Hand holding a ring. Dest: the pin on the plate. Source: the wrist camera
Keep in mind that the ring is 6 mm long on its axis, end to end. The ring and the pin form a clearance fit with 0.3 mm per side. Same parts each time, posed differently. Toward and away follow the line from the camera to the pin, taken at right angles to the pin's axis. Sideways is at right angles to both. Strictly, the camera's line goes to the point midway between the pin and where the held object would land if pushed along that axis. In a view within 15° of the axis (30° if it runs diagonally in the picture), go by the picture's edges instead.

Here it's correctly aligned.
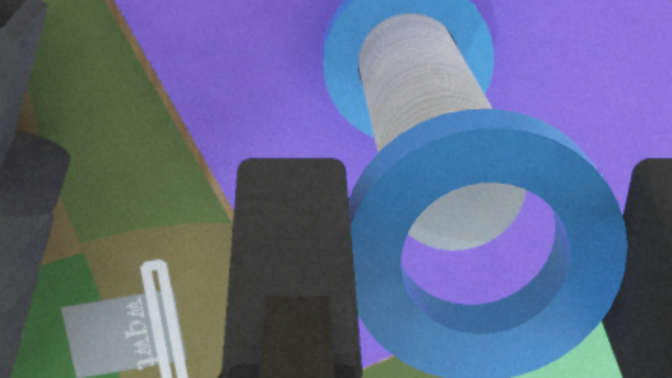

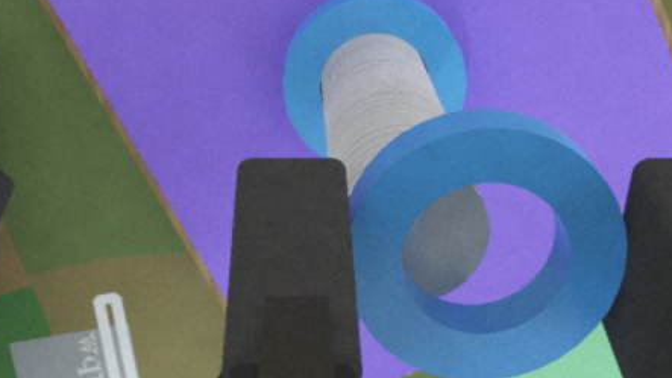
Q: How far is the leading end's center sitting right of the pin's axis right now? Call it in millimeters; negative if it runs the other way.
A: 5.8
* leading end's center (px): x=475, y=233
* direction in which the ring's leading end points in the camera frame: [0.00, -0.33, 0.94]
